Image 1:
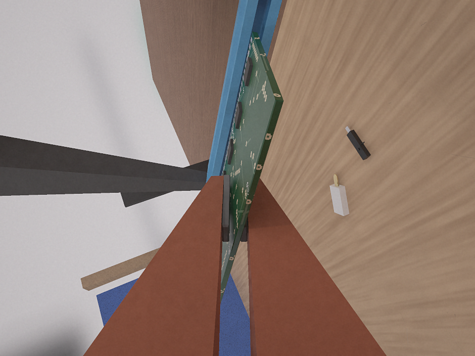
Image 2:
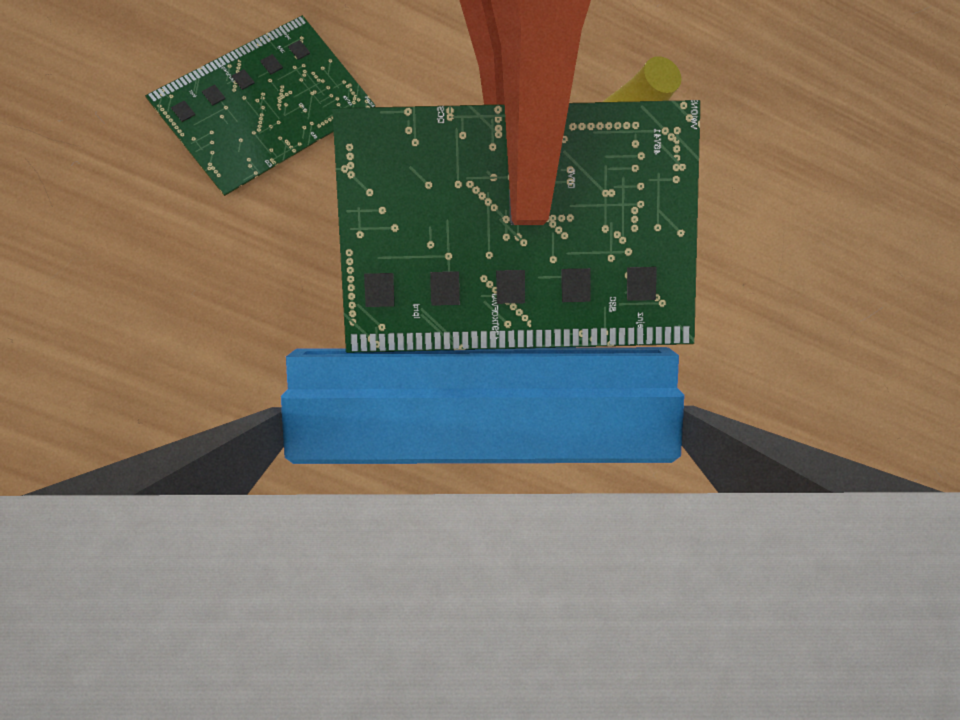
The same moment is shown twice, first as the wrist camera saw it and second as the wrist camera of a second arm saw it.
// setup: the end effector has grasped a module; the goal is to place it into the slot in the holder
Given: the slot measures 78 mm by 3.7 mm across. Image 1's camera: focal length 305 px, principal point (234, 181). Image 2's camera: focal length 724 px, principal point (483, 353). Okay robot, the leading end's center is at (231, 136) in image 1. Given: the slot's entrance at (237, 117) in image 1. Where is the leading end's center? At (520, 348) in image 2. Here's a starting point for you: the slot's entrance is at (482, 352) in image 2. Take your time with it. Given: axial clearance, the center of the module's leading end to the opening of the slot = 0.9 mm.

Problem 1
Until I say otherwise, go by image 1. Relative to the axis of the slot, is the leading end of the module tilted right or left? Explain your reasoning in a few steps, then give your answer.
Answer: Leading end at (231, 136)
50 mm back along its center line: (237, 236)
If it were straight, that would be at (230, 237)
The difference has a component of 7.0 px right
At about 3.88 px/mm, that's 7.0 / 3.88 = 1.8 mm
Its tail end leans asin(1.8 / 50) = 2° that way, so its leading end points left
Final answer: Left

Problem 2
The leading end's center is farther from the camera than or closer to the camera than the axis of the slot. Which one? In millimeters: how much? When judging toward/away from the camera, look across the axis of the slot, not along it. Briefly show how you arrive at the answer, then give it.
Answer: Image 1: leading end at (231, 136), slot at (237, 117)
Image 2: leading end at (520, 348), slot at (482, 352)
Let g be the gap along the axis, d the offset away from image 1's camera, and s the offset to the right in image 1
s ≈ -2.1 mm
In image 1 it looks 7.5 mm out along the axis: 0.46 g + 0.89 d + 0.02 s = 7.5
In image 2 it looks 0.8 mm out along the axis: 0.98 g + 0.04 d + 0.19 s = 0.8
Solving: g = 0.9 mm, d = 8.0 mm
Final answer: Farther, 8.0 mm

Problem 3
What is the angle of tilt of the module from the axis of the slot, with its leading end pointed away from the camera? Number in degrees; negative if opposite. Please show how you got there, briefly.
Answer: Leading end at (231, 136)
50 mm back along its center line: (237, 236)
If it were straight, that would be at (230, 237)
The difference has a component of 1.7 px closer to the camera
At about 2.55 px/mm, that's 1.7 / 2.55 = 0.7 mm
Its tail end leans asin(0.7 / 50) = 1° that way, so its leading end points farther from the camera
Final answer: 1

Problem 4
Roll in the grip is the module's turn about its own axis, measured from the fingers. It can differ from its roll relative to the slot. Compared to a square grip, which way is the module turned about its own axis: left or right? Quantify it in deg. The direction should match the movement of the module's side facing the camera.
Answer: Right, 11°

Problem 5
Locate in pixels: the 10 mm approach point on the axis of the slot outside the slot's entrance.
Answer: (237, 130)

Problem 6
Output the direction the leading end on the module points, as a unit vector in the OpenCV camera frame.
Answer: [-0.04, -0.62, 0.78]

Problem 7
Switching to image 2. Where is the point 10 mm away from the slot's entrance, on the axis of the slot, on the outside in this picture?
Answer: (482, 306)

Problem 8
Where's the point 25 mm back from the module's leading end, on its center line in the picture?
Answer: (518, 232)

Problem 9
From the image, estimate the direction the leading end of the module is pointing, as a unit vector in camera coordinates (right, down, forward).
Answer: [0.02, 0.99, 0.16]

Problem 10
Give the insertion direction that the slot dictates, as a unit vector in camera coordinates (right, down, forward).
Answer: [0.00, 0.98, 0.20]

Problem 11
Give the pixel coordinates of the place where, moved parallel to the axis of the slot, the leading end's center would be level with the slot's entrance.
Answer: (520, 352)

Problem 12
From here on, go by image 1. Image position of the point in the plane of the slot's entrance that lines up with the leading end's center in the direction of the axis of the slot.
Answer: (231, 135)
